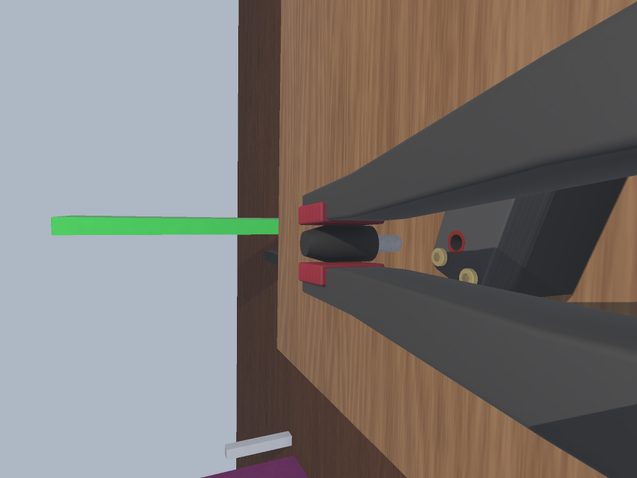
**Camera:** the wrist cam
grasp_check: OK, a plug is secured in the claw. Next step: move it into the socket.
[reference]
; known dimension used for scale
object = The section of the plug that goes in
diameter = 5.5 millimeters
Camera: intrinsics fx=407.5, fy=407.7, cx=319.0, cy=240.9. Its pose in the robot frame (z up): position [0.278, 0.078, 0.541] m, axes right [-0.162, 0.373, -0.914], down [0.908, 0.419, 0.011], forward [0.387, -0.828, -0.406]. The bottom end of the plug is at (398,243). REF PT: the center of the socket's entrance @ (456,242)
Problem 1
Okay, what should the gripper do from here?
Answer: It's lined up and straight, so slide it straight in.

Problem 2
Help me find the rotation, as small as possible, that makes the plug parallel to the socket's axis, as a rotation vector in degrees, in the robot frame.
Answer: [0, 1, 0]

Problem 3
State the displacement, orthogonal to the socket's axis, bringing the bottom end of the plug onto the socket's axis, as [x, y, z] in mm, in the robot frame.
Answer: [0.0, 0.1, 0.0]

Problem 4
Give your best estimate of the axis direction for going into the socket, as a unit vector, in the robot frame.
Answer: [0.00, 0.00, -1.00]

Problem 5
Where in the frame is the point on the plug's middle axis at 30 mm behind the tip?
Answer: (313,243)

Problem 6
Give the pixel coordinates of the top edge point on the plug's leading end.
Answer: (398,237)

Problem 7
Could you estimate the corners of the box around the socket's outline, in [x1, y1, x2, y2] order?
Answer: [450, 234, 462, 250]

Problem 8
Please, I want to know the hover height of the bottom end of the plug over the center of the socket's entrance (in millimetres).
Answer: 24 mm

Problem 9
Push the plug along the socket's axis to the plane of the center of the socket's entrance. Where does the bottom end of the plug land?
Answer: (456,242)
